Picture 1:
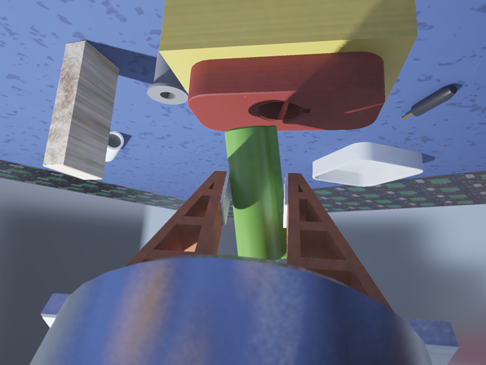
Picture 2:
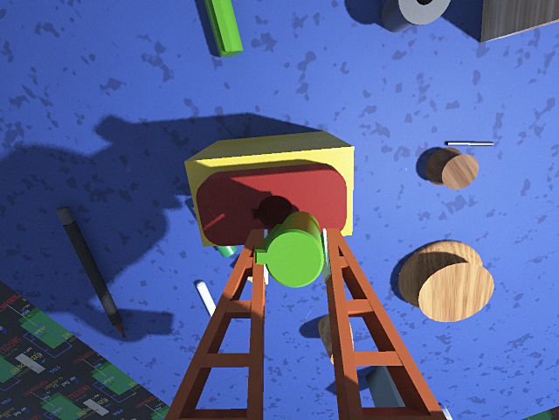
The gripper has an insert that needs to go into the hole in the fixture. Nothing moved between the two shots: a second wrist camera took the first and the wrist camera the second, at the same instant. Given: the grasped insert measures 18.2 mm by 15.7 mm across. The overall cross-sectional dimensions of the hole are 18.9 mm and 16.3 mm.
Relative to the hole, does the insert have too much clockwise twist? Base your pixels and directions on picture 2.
Yes.
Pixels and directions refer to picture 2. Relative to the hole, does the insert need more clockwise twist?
No.
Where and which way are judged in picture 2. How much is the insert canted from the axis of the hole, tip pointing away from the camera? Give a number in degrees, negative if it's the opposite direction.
17
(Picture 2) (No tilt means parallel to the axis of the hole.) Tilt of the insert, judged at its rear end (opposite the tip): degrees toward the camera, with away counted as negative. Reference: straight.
17°
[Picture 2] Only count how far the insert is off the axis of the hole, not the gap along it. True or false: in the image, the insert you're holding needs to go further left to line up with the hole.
True
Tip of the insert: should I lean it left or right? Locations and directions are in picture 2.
Left.
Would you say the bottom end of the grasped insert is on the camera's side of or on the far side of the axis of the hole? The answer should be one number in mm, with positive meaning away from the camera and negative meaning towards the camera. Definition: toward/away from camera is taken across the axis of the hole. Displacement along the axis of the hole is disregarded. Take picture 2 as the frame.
5.4
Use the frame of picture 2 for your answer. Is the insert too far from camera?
Yes
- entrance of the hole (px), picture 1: [279, 112]
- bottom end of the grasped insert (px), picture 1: [246, 128]
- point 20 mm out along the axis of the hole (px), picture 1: [278, 165]
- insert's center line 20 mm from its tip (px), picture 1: [253, 185]
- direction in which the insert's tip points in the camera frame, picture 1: [-0.11, -0.99, -0.04]
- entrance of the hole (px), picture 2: [275, 213]
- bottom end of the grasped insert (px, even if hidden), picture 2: [301, 228]
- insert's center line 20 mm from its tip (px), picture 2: [298, 238]
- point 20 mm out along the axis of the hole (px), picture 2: [274, 232]
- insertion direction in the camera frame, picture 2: [0.00, -0.37, 0.93]
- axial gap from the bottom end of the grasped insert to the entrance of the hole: 8.0 mm
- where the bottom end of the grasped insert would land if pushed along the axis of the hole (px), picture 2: [299, 221]
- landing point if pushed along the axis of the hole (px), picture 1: [248, 107]
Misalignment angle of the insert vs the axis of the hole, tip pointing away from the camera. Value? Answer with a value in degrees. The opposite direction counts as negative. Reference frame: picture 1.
-16
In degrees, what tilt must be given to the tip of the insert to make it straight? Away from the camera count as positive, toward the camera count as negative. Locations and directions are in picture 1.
+16°
